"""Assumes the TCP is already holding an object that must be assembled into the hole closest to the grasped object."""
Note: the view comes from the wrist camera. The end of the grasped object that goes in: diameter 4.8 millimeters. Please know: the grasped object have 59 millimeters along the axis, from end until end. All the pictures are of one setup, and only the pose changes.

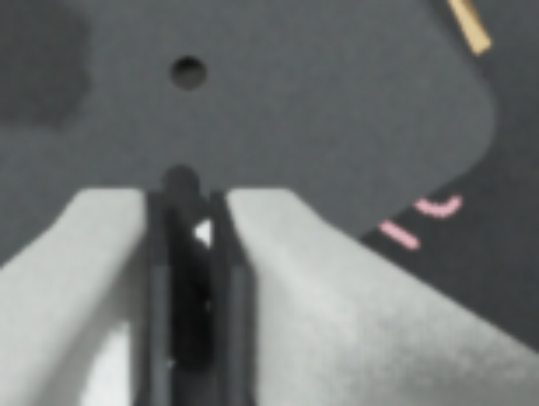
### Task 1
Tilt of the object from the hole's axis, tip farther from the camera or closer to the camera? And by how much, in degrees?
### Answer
0 degrees
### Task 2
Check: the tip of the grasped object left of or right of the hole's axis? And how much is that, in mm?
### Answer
2 mm left
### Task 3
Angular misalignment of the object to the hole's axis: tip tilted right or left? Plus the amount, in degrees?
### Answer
0 degrees
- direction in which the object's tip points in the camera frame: [0.00, -0.48, 0.88]

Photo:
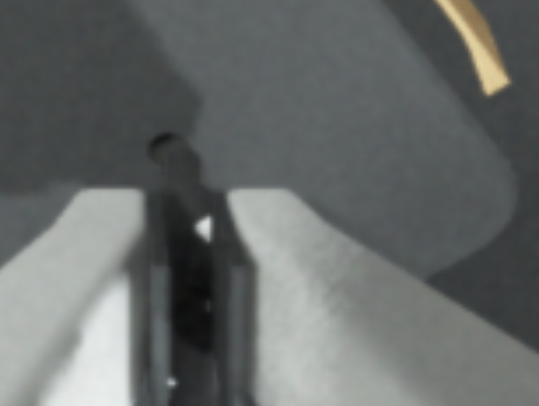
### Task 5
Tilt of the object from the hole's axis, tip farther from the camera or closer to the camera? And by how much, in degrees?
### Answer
1 degree closer
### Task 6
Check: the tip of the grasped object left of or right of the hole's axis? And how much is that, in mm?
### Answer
2 mm right
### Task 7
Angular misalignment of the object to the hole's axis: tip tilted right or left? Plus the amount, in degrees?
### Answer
0 degrees
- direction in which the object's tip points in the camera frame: [0.01, -0.58, 0.81]

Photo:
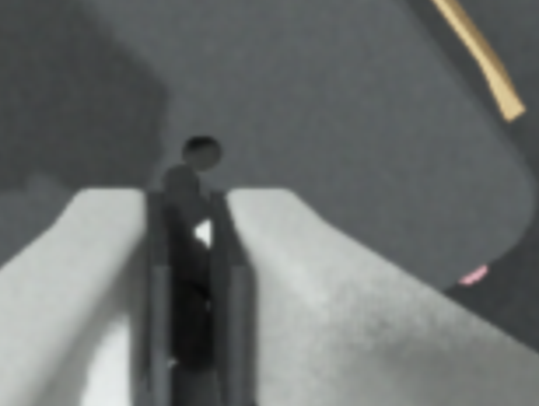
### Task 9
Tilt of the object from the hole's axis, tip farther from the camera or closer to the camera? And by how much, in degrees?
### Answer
0 degrees
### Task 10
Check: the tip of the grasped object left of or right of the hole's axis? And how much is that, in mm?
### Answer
3 mm left
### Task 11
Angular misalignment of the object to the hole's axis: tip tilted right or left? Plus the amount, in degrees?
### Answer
0 degrees
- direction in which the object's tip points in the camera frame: [0.00, -0.48, 0.88]

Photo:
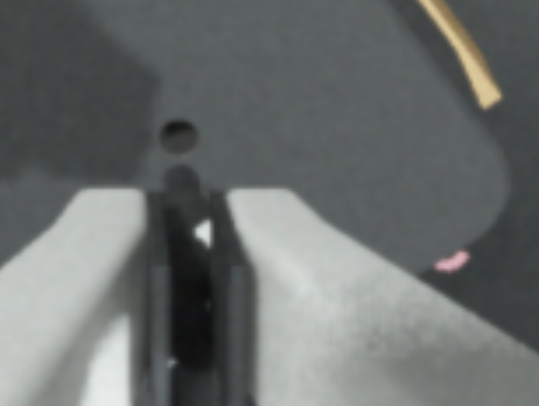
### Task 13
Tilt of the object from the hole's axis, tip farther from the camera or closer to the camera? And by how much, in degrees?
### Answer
0 degrees
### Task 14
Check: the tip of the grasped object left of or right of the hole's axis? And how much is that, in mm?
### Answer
0 mm
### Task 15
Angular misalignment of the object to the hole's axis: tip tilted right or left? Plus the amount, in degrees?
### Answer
0 degrees
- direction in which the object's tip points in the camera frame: [0.00, -0.48, 0.88]

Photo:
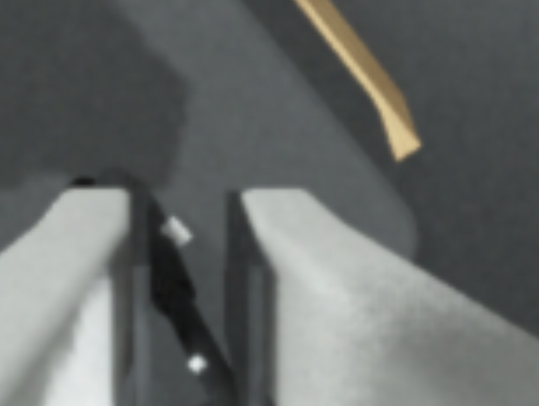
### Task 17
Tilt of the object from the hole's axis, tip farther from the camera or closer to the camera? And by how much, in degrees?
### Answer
0 degrees
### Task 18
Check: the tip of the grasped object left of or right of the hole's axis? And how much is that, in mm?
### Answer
4 mm right
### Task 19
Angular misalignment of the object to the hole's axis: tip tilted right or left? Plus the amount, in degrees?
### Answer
16 degrees left
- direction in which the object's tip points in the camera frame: [-0.28, -0.47, 0.84]

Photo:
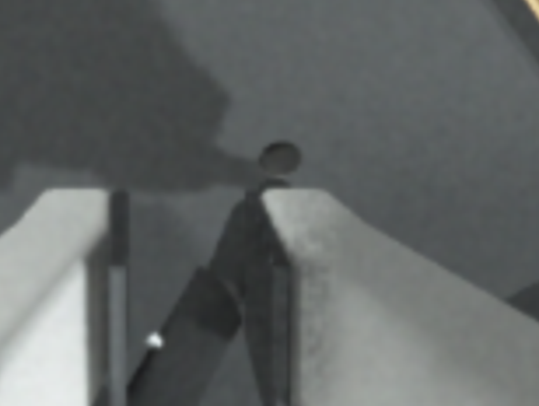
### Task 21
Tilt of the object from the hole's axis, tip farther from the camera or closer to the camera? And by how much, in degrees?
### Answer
12 degrees farther
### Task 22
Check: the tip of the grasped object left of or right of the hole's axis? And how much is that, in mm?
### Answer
1 mm left
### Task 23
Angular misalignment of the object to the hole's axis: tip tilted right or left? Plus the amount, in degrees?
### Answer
17 degrees right
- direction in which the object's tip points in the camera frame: [0.33, -0.40, 0.86]

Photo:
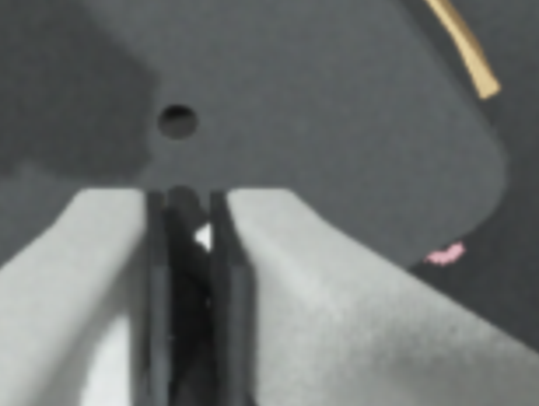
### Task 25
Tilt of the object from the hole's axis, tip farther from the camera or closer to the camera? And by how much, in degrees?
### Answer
8 degrees farther
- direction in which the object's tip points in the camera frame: [0.00, -0.35, 0.94]

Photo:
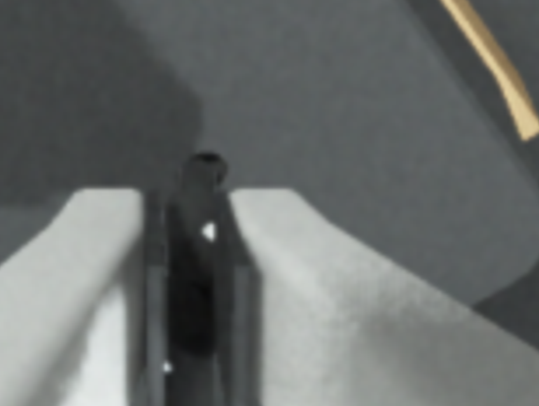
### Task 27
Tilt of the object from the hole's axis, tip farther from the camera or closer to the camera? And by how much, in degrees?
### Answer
1 degree closer
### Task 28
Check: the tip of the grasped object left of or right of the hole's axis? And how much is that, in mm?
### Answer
1 mm left
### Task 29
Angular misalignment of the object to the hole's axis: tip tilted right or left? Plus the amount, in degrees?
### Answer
2 degrees right
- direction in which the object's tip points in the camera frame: [0.06, -0.51, 0.86]
